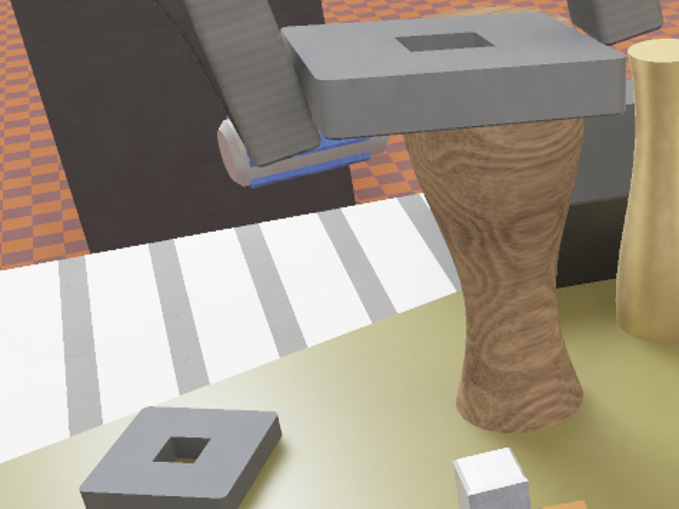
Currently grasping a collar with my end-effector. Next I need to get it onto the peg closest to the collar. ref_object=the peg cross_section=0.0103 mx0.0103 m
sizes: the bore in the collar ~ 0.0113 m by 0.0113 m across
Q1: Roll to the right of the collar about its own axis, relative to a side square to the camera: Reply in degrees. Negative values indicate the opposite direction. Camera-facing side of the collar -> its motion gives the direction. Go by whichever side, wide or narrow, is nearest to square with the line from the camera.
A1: 12

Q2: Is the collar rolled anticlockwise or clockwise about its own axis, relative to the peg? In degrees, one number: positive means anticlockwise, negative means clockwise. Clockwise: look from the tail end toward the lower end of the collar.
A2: 0

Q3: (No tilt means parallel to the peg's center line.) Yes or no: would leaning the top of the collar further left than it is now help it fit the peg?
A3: yes

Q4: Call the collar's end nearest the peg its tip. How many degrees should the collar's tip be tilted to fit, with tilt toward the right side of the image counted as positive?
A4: 3°

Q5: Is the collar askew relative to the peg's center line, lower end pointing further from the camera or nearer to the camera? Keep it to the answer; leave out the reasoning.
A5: nearer

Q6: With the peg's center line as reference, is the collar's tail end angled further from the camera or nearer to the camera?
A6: further

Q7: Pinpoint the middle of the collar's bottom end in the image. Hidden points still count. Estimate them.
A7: [447, 95]

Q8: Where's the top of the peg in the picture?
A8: [489, 467]

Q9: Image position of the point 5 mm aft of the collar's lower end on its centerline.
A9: [445, 57]

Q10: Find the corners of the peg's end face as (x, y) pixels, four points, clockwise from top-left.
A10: [456, 459], [507, 447], [523, 476], [470, 489]

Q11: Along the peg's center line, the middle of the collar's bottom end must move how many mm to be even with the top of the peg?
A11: 63.3 mm

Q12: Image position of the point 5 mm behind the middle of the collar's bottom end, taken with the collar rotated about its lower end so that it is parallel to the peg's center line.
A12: [443, 58]

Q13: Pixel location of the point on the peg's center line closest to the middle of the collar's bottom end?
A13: [445, 95]

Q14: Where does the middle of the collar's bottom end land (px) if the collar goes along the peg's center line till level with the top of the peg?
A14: [491, 467]
